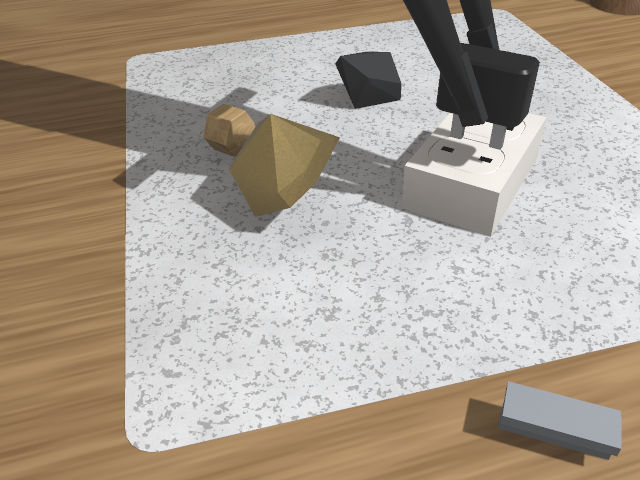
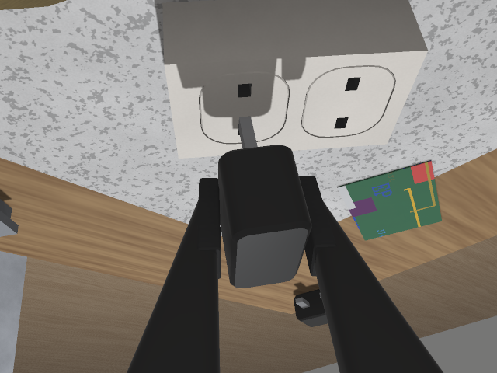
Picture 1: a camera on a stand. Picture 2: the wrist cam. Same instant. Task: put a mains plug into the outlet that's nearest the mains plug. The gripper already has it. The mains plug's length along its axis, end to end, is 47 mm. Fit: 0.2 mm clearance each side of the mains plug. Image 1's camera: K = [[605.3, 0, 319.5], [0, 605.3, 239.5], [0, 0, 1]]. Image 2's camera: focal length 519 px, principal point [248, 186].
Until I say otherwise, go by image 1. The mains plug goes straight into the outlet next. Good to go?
Not yet. Tilt the mains plug's tail end 4° toward the camera, pivoting on its tip. Shift the mains plug 0.0041 m left and 0.0024 m away from the camera. Then push it straight in.
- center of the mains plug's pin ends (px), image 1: [475, 142]
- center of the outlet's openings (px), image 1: [466, 154]
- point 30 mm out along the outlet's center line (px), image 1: [473, 105]
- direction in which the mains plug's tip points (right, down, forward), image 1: [0.00, 0.80, 0.61]
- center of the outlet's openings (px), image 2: [244, 111]
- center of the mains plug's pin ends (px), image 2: [243, 140]
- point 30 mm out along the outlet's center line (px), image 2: [253, 181]
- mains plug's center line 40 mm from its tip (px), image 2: [264, 240]
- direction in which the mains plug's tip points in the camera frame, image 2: [-0.17, -0.84, 0.51]
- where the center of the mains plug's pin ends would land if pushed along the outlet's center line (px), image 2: [240, 119]
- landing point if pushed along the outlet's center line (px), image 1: [473, 157]
